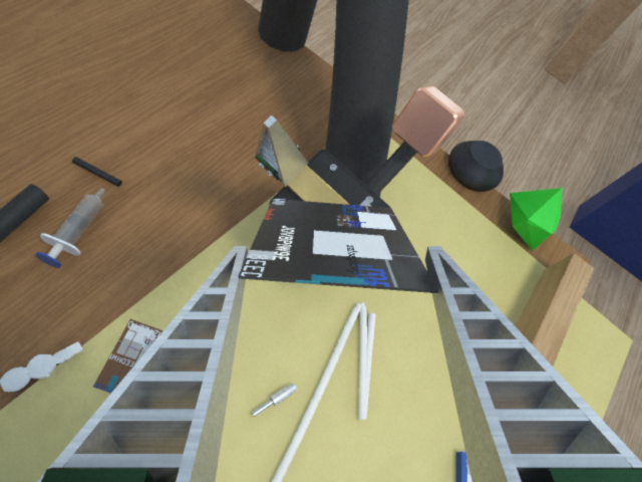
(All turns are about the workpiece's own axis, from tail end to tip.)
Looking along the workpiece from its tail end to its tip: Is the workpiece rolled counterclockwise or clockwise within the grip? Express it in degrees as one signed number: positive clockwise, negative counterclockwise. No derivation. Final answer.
5
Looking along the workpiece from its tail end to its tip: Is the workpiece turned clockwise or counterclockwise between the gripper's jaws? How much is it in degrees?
clockwise, 5°
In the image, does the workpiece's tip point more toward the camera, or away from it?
away
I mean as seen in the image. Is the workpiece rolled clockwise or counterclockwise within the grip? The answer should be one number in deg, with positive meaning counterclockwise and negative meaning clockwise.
-5
